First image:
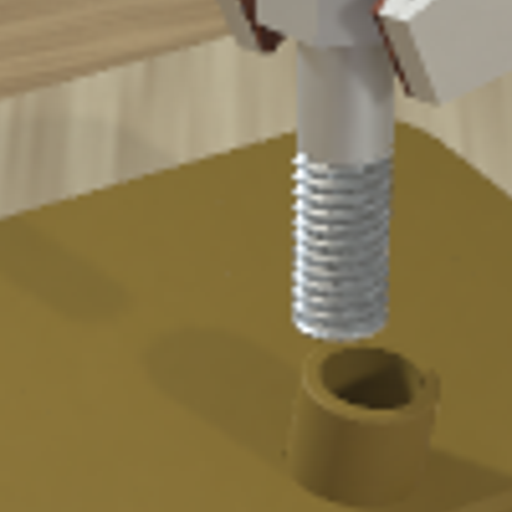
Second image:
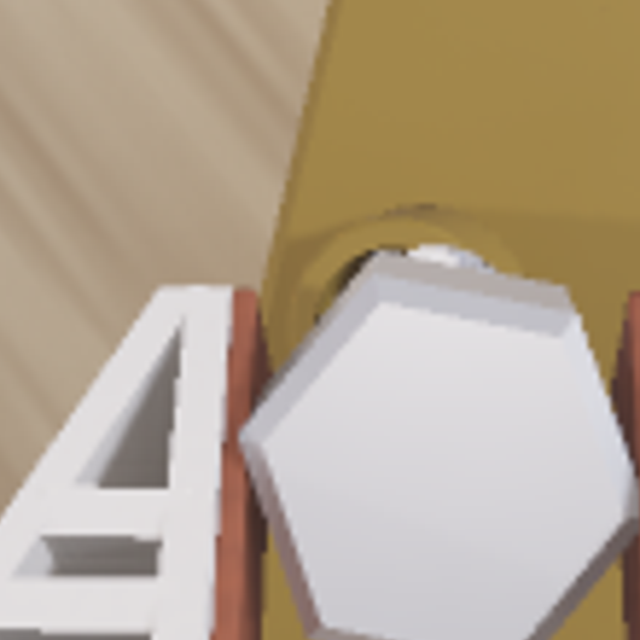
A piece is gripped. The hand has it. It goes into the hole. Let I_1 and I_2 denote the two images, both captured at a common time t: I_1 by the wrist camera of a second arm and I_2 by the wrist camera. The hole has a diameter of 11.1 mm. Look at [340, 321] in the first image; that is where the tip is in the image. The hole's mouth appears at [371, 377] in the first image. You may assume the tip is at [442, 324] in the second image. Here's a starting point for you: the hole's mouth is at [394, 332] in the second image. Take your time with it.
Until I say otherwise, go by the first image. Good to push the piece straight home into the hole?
No. Swing the piece's tail end 9° right and 7° closer to the camera, pivoting on its tip. Move the piece 4.3 mm right and 1.2 mm closer to the camera. Then slide it straight in.
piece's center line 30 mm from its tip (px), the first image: [346, 42]
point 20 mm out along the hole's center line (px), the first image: [404, 213]
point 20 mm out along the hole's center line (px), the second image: [319, 381]
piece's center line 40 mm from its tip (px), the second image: [442, 468]
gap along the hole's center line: 5.4 mm
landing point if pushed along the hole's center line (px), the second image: [457, 313]
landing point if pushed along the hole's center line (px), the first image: [332, 364]
